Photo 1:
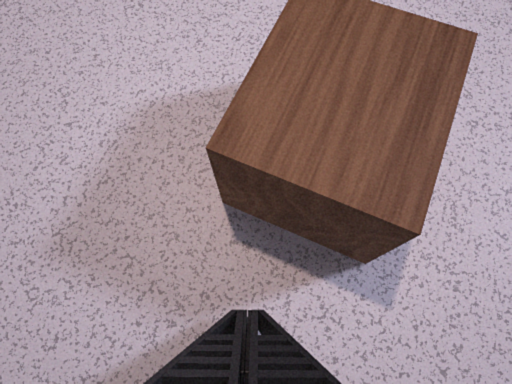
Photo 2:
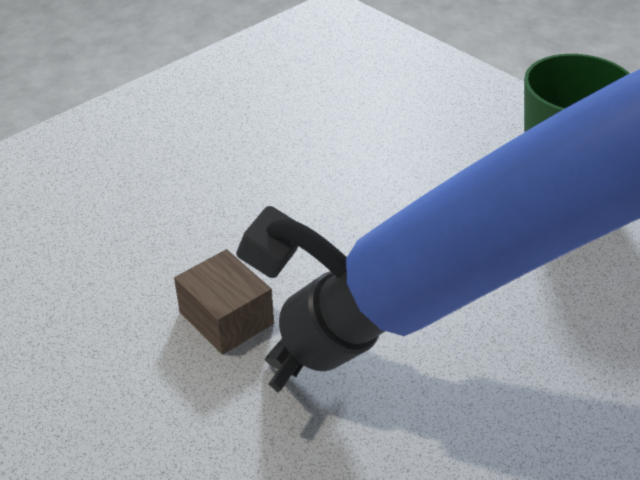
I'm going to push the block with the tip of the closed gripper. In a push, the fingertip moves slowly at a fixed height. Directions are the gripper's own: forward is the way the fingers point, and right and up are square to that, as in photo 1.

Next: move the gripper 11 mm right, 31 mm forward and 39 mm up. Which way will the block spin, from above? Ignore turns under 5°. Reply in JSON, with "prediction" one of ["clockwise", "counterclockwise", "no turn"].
{"prediction": "clockwise"}
